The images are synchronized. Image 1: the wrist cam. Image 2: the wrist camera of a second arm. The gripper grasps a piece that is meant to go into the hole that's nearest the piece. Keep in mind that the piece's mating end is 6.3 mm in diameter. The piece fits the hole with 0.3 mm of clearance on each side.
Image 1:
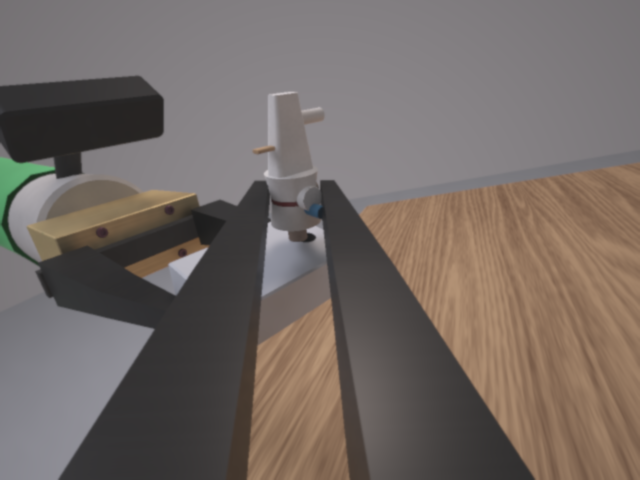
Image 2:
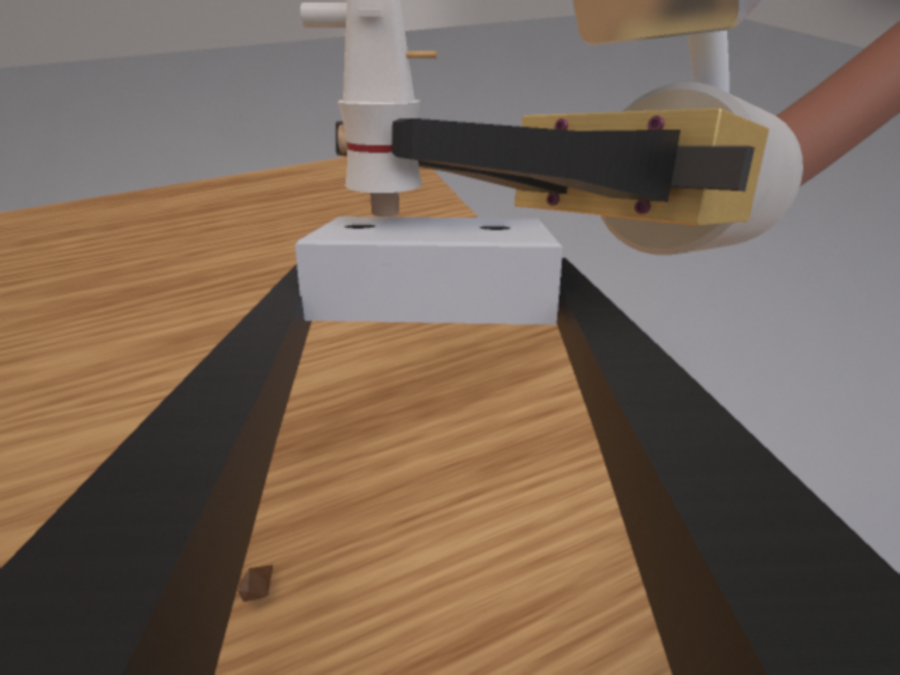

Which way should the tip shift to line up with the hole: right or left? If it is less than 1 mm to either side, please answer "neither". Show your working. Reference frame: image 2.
Tip at (385, 213), hole at (360, 226)
Gap along the axis ≈ 2.6 mm
Pushed straight in, it lands at (386, 225)
Its miss has a component of 26.1 px right
Scale that way ≈ 4.52 px/mm
Offset = 26.1 / 4.52 = 5.8 mm
Answer: left
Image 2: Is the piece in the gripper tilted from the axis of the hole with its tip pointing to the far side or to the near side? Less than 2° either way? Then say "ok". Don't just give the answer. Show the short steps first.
Tip at (385, 213)
30 mm back along its center line: (377, 61)
If it were straight, that would be at (379, 62)
The difference has a component of 2.5 px to the near side
At about 0.69 px/mm, that's 2.5 / 0.69 = 3.6 mm
Its rear end leans asin(3.6 / 30) = 7° that way, so its tip points to the far side
Answer: far side
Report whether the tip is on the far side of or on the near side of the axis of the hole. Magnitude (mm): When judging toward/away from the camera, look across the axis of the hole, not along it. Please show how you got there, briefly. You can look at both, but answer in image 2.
Image 2: tip at (385, 213), hole at (360, 226)
Image 1: tip at (298, 238), hole at (306, 237)
Let g be the gap along the axis, d the offset away from image 2's camera, and s the offset to the right in image 2
s ≈ 5.8 mm
In image 2 it looks 2.7 mm out along the axis: 0.99 g + 0.15 d = 2.7
In image 1 it looks -2.7 mm across the axis (right is positive): 0.81 d - 0.59 s = -2.7
Solving: g = 2.6 mm, d = 0.9 mm
Answer: far side, 0.9 mm
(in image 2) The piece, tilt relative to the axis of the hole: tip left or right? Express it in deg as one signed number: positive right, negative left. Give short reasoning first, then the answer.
Tip at (385, 213)
30 mm back along its center line: (377, 61)
If it were straight, that would be at (379, 62)
The difference has a component of 3.0 px left
At about 5.06 px/mm, that's 3.0 / 5.06 = 0.6 mm
Its rear end leans asin(0.6 / 30) = 1° that way, so its tip points right
Answer: 1
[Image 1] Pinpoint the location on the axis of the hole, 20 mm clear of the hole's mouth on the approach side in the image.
(306, 183)
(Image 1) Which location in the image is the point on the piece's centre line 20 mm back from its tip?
(292, 180)
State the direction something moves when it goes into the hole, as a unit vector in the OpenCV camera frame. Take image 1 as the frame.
[-0.02, 0.86, 0.51]
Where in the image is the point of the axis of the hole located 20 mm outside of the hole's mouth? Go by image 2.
(354, 129)
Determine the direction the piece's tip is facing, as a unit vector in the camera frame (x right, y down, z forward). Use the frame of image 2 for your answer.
[0.00, 0.88, 0.47]
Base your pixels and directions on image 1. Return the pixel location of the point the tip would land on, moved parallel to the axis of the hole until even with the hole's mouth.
(298, 245)
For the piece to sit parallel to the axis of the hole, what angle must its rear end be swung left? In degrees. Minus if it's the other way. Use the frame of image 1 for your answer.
-5
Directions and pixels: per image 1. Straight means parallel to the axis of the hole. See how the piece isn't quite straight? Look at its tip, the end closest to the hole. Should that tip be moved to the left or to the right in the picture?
Left
